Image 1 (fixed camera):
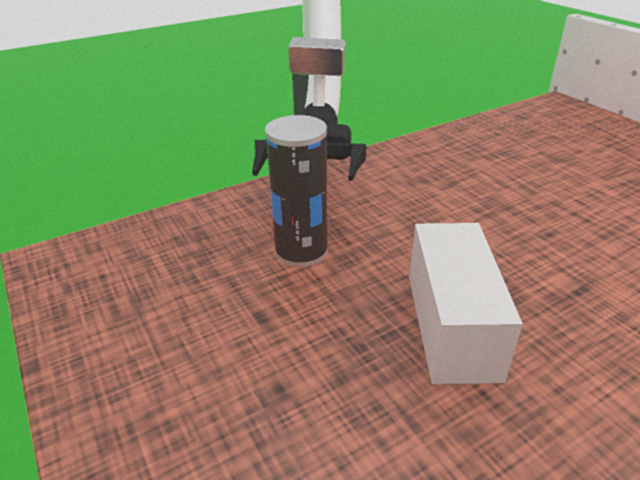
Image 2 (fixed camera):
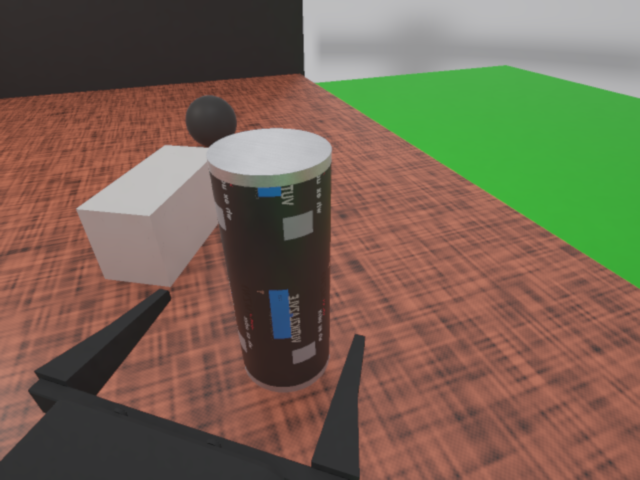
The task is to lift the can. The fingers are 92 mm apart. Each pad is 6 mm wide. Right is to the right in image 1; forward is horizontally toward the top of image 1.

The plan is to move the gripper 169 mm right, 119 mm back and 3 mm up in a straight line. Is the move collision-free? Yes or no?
No
